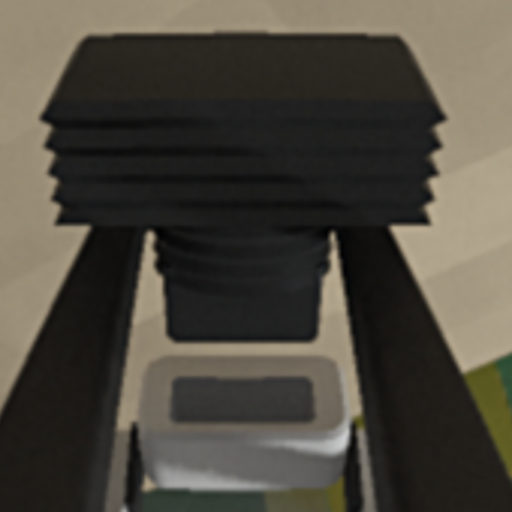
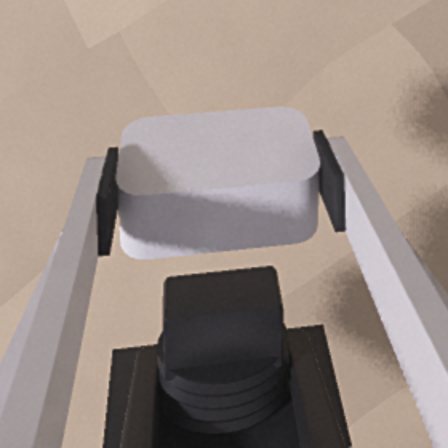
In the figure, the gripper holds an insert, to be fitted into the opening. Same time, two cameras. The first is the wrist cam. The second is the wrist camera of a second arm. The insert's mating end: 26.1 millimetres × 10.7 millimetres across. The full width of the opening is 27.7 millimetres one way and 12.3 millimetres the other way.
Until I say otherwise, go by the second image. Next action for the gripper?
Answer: It's lined up and straight, so slide it straight in.
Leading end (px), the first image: [242, 323]
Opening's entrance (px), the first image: [242, 399]
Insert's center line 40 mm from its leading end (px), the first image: [243, 117]
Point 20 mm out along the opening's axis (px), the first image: [242, 321]
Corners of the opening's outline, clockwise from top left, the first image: [172, 376], [312, 376], [316, 422], [168, 422]
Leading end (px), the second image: [222, 291]
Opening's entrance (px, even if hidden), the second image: [220, 217]
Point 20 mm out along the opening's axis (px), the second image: [222, 292]
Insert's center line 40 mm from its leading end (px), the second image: [224, 426]
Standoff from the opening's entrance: 19.6 mm
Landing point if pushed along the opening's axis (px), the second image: [220, 217]
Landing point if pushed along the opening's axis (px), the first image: [242, 399]
